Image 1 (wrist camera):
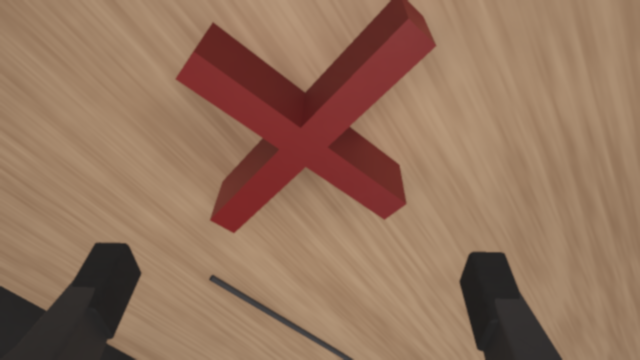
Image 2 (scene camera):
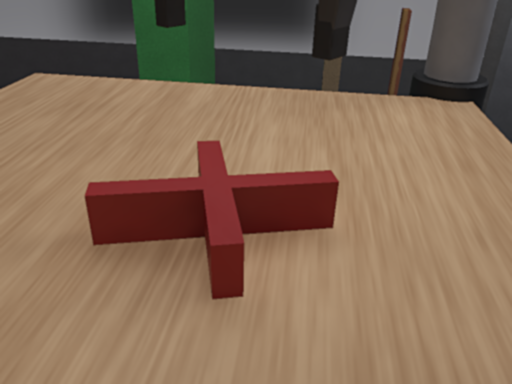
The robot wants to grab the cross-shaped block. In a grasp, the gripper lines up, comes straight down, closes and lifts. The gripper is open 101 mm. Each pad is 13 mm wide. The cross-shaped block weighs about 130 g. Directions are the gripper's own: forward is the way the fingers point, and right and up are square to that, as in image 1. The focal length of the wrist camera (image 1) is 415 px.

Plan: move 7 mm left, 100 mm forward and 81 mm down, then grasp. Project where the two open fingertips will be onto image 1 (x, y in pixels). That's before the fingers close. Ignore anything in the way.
(223, 214) and (386, 217)

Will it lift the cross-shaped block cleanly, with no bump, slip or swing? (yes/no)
no
